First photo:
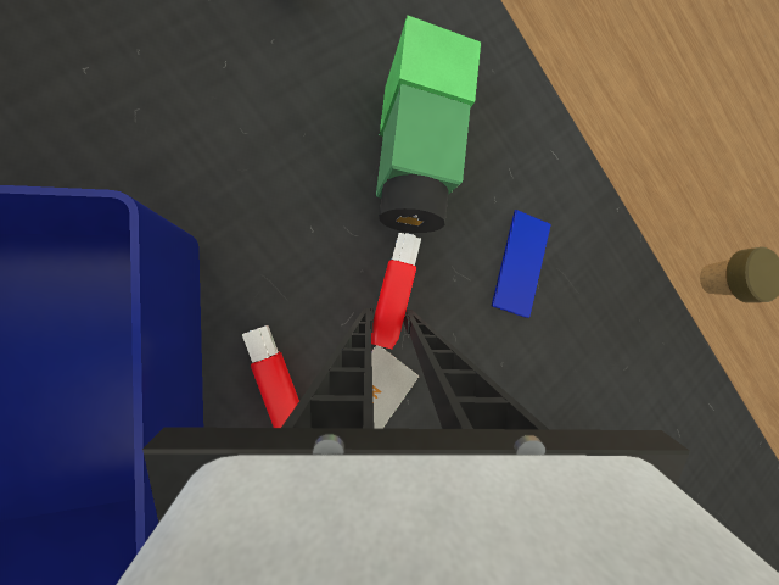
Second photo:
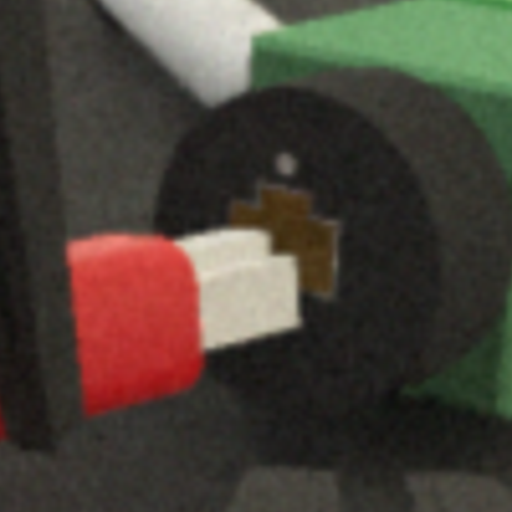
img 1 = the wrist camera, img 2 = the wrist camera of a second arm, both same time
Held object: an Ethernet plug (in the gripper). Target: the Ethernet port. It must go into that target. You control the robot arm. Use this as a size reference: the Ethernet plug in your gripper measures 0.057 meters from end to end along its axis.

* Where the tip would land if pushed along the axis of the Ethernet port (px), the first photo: (410, 223)
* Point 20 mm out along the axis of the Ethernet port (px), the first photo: (405, 260)
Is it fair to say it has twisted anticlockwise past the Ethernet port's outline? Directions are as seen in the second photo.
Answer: Yes
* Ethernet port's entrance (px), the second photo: (281, 248)
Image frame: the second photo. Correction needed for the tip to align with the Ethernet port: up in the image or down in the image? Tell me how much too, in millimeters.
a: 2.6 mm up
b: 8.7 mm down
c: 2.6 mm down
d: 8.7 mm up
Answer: a
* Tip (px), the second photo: (252, 286)
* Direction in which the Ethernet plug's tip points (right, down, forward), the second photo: [0.64, -0.19, 0.75]
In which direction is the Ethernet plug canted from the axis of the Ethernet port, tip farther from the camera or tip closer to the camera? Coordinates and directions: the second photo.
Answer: Closer
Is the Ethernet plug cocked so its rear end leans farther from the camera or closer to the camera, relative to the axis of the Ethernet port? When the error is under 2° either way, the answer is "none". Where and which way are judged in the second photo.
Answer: Farther
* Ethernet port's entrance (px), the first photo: (409, 221)
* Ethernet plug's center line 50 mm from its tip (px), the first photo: (384, 332)
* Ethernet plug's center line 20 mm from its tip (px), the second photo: (111, 321)
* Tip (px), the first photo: (409, 237)
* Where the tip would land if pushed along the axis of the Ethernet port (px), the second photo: (292, 272)
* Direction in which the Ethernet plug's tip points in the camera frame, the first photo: [0.25, -0.96, 0.10]
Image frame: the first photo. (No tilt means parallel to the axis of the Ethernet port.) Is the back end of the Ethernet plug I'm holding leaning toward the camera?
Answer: Yes.
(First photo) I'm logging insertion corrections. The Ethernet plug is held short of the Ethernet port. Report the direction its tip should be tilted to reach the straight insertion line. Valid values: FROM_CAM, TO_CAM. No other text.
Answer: TO_CAM
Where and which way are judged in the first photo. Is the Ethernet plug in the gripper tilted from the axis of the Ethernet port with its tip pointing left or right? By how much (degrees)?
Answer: Right, 8°
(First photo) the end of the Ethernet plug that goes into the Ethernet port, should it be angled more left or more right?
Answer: left
